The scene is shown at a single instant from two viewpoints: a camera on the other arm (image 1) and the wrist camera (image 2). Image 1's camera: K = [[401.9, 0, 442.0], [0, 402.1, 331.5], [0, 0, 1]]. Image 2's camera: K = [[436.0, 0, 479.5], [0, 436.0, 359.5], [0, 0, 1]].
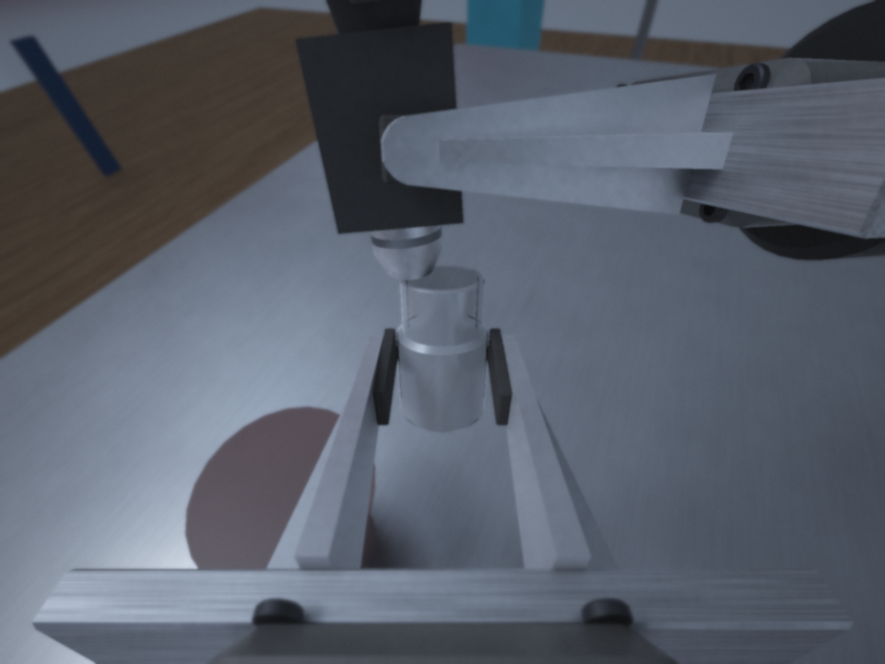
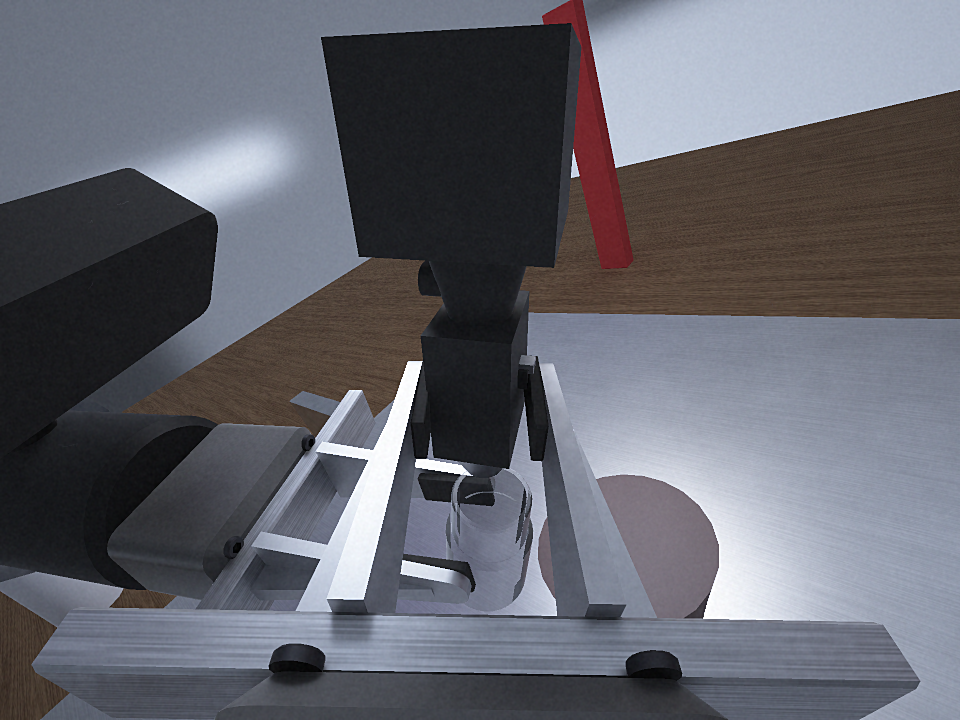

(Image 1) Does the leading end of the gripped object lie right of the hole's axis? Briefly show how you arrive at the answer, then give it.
Tip at (411, 271), hole at (442, 277)
Gap along the axis ≈ 2.4 mm
Pushed straight in, it lands at (411, 282)
Its miss has a component of 30.7 px left
Scale that way ≈ 4.71 px/mm
Offset = 30.7 / 4.71 = 6.5 mm
Answer: no
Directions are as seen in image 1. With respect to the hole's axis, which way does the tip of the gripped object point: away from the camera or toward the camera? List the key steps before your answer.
Tip at (411, 271)
30 mm back along its center line: (389, 104)
If it were straight, that would be at (405, 104)
The difference has a component of 1.0 px toward the camera
At about 0.52 px/mm, that's 1.0 / 0.52 = 1.9 mm
Its rear end leans asin(1.9 / 30) = 4° that way, so its tip points away from the camera
Answer: away
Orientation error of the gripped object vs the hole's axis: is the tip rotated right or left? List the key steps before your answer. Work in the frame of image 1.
Tip at (411, 271)
30 mm back along its center line: (389, 104)
If it were straight, that would be at (405, 104)
The difference has a component of 15.7 px left
At about 5.87 px/mm, that's 15.7 / 5.87 = 2.7 mm
Its rear end leans asin(2.7 / 30) = 5° that way, so its tip points right
Answer: right
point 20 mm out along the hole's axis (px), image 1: (442, 178)
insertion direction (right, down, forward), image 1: [0.00, 0.90, 0.44]
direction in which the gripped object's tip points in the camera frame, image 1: [0.09, 0.86, 0.50]
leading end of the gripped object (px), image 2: (483, 463)
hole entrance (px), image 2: (491, 495)
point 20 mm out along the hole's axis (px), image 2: (496, 433)
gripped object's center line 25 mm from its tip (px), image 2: (481, 374)
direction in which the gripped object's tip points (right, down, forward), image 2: [0.02, 0.85, 0.53]
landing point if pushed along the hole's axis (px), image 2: (483, 470)
